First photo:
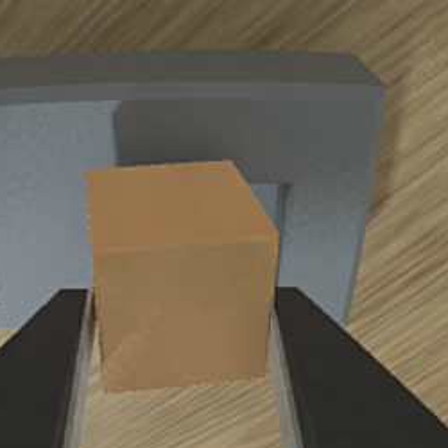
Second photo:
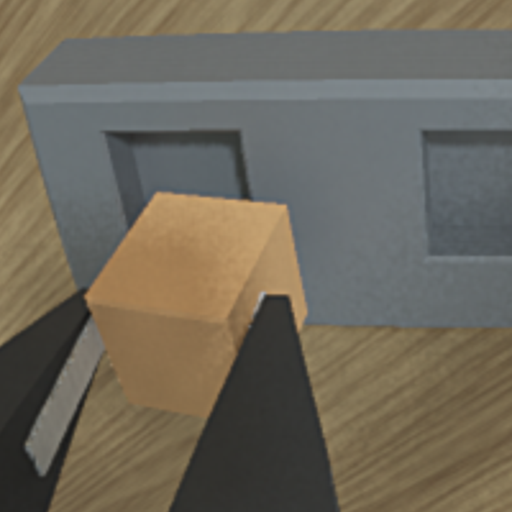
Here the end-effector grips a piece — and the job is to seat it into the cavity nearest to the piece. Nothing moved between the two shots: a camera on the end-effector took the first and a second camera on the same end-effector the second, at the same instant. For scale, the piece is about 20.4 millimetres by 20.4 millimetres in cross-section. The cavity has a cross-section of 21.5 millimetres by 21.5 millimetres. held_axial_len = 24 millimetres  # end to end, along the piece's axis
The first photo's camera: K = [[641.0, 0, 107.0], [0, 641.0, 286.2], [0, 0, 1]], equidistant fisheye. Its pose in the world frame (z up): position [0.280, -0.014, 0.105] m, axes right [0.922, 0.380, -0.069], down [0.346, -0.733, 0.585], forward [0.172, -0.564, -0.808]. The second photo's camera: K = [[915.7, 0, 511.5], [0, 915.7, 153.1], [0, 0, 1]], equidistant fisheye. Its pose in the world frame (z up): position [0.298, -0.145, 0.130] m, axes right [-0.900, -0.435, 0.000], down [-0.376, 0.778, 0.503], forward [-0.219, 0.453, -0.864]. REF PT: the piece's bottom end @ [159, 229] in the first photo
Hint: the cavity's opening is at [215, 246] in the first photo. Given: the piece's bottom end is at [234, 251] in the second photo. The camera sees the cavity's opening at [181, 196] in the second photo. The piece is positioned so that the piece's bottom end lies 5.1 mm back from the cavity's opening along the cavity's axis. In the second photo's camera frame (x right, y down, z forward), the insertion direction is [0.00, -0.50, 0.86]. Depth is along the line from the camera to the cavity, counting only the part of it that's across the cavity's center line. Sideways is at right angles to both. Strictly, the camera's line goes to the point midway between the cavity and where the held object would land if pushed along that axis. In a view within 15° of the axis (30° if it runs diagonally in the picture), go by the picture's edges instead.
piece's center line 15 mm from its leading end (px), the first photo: [175, 282]
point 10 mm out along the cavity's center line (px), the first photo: [220, 283]
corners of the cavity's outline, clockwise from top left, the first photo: [145, 185], [289, 185], [276, 300], [149, 301]
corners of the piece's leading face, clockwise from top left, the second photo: [162, 193], [284, 205], [304, 307], [190, 292]
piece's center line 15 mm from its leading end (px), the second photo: [195, 321]
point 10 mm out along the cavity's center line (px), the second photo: [160, 234]
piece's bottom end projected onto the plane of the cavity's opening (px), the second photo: [242, 232]
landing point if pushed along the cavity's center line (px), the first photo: [159, 211]

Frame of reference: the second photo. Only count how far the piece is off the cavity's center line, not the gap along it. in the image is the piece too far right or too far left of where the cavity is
too far right

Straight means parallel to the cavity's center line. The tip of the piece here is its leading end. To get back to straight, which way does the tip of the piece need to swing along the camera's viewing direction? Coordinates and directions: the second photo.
Away from the camera

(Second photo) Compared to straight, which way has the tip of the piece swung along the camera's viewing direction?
Toward the camera

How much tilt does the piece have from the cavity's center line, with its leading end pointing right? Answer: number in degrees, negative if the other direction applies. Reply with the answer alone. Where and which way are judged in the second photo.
+5

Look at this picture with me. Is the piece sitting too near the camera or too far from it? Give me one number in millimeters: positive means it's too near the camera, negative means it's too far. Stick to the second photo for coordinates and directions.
-0.8 mm
